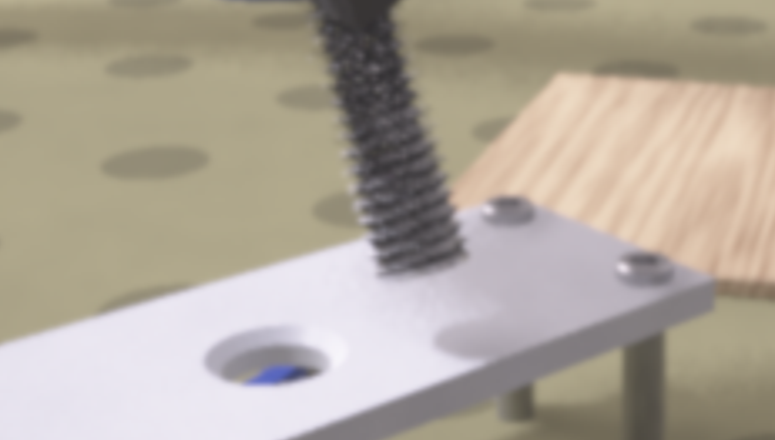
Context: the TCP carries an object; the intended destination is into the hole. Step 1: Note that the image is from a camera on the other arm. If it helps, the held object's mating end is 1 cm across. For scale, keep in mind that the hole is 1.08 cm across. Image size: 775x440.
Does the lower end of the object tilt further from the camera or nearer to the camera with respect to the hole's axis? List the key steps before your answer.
If it were straight, the object would be seen about 67° from end-on
It's seen about 82° from end-on
Its upper end leans 82 - 67 = 15° further from the camera, so its lower end points nearer to the camera
Answer: nearer
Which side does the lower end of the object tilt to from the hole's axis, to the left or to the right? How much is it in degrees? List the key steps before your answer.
Lower end at (424, 269)
20 mm back along its center line: (367, 63)
If it were straight, that would be at (410, 65)
The difference has a component of 40.8 px to the left
At about 11.01 px/mm, that's 40.8 / 11.01 = 3.7 mm
Its upper end leans asin(3.7 / 20) = 11° that way, so its lower end points to the right
Answer: 11° right
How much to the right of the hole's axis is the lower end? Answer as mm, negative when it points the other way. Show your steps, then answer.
Lower end at (424, 269), hole at (275, 354)
Gap along the axis ≈ 7.8 mm
Pushed straight in, it lands at (428, 342)
Its miss has a component of 153.7 px to the right
Scale that way ≈ 10.37 px/mm
Offset = 153.7 / 10.37 = 14.8 mm
Answer: 14.8
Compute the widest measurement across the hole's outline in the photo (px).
113
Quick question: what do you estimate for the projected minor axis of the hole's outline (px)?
47
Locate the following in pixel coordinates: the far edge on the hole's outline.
(275, 331)
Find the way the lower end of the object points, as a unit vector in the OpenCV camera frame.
[0.23, 0.94, 0.25]
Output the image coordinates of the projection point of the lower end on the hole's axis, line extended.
(266, 280)
